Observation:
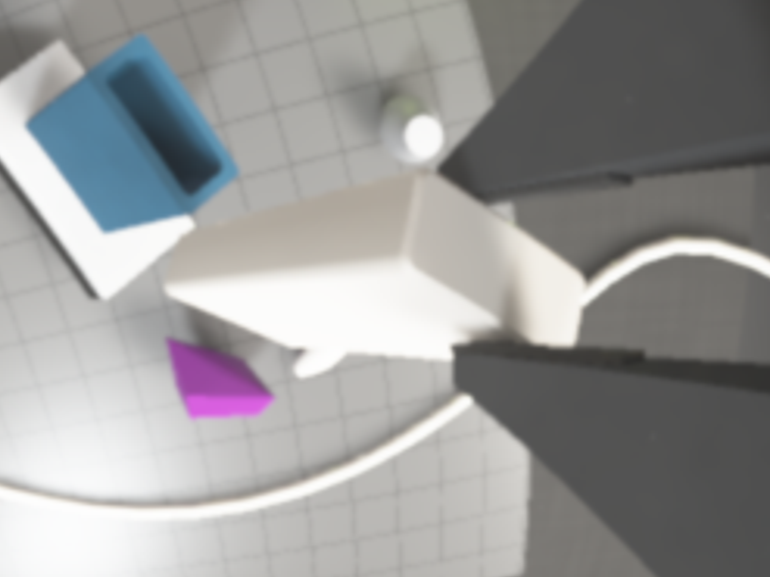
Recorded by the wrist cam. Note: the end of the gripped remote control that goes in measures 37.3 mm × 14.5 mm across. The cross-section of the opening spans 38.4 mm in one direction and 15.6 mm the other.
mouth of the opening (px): (166, 123)
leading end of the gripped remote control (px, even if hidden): (240, 289)
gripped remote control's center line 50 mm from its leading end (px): (367, 281)
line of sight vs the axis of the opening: 30 degrees
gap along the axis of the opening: 28 mm
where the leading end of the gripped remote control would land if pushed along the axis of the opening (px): (182, 291)
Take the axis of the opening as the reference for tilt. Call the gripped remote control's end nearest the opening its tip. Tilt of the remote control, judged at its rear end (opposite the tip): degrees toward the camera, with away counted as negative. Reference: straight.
5°
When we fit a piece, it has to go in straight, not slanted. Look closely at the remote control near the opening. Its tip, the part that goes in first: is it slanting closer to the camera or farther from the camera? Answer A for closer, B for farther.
B
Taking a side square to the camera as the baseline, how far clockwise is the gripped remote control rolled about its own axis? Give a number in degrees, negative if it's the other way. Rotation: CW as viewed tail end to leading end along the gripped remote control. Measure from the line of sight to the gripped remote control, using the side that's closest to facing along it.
24
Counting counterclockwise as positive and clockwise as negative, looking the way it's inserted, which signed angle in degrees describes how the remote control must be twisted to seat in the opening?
-34°
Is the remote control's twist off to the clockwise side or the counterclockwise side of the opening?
counterclockwise
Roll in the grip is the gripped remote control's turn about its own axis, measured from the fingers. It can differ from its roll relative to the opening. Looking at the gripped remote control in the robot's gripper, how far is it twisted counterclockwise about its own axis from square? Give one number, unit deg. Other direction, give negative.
-24
